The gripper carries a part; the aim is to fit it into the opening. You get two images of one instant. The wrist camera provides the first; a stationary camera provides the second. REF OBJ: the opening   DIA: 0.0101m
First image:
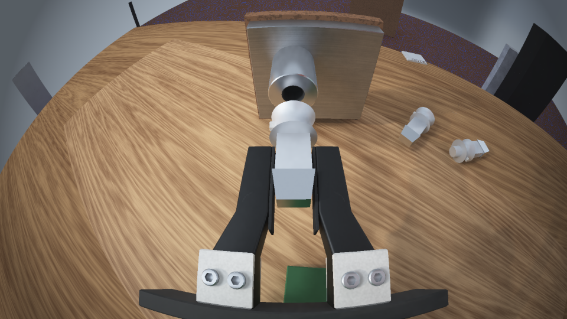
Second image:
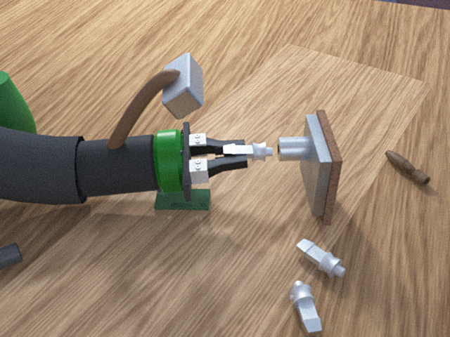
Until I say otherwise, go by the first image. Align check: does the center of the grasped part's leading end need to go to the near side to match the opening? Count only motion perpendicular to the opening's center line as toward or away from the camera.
yes

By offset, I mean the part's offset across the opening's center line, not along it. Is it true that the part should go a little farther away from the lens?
No

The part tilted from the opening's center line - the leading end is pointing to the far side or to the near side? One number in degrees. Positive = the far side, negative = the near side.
3

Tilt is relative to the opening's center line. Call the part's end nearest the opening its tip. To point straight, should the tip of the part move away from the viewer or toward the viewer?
toward
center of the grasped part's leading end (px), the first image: (293, 107)
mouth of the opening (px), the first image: (293, 94)
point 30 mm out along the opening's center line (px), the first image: (293, 144)
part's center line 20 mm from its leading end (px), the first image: (293, 138)
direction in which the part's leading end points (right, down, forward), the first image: [0.00, -0.81, 0.59]
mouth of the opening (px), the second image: (278, 149)
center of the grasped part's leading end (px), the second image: (272, 151)
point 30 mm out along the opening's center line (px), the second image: (248, 150)
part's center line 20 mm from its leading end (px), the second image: (252, 151)
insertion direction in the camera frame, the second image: [1.00, -0.04, 0.05]
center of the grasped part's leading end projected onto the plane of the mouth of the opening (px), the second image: (278, 151)
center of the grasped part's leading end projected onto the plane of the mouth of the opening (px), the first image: (293, 98)
